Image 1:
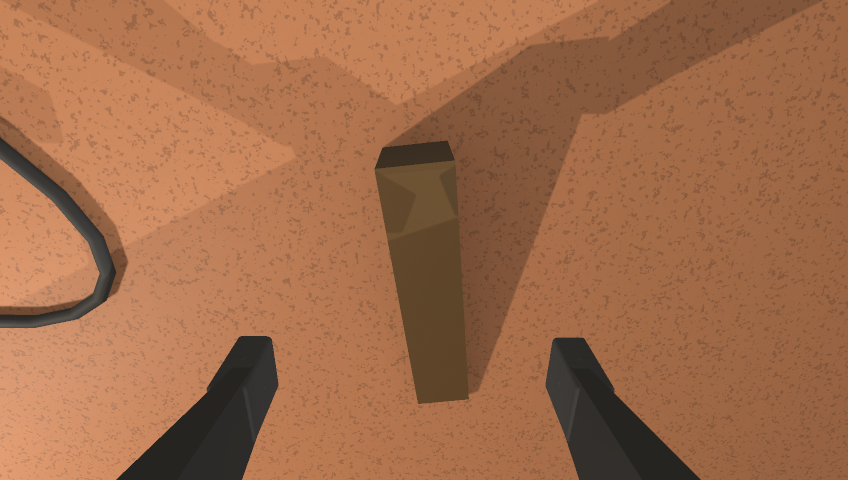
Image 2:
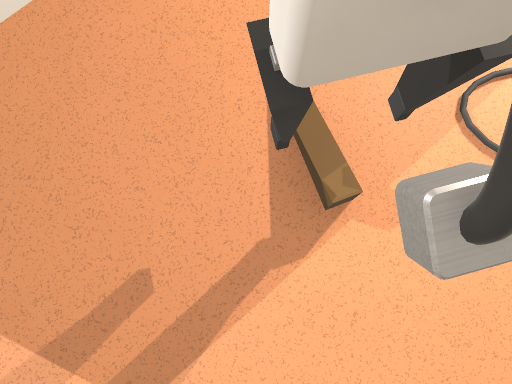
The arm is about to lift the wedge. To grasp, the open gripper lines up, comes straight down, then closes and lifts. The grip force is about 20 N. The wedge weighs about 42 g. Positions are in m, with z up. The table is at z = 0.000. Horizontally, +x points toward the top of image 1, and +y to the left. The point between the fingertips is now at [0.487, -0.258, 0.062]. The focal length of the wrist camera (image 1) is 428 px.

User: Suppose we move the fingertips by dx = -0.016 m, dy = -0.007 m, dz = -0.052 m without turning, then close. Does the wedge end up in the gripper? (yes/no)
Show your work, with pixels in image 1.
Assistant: Open fingertips: [340, 306] and [522, 307]
Their height above the table: 0.011 m
Way in: clear.
The fingers overlap it by 0.008 m from their tips.
Width at the pads: 0.024 m
Once gripped, the pads press on it about 5° from head-on.
Weight: about 42 g
Center of mass: [427, 263], 0.018 m horizontally from the middle of where it's gripped
The pads can hold that.
Answer: yes

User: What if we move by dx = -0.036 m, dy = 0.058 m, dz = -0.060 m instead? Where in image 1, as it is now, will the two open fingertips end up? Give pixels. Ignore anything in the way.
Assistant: [190, 337] and [359, 338]

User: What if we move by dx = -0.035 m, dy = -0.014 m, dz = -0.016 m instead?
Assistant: [349, 416] and [565, 416]
